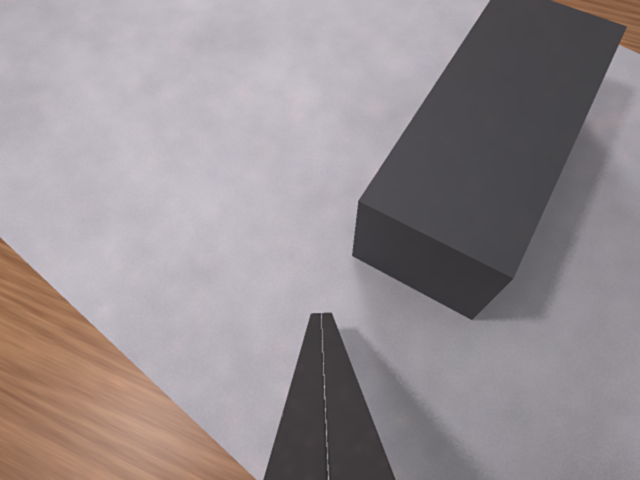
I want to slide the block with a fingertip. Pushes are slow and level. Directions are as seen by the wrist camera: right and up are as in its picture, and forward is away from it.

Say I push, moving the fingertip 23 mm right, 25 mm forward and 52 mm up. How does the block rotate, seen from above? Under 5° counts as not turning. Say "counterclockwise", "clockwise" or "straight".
clockwise

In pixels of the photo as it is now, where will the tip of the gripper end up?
(373, 199)

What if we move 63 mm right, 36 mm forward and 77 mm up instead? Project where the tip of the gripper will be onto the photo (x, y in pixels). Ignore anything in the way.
(459, 145)

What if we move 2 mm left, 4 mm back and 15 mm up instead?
(315, 291)

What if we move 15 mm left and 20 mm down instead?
(283, 380)

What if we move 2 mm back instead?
(322, 329)

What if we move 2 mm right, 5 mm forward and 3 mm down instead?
(326, 334)

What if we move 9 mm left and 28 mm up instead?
(299, 255)
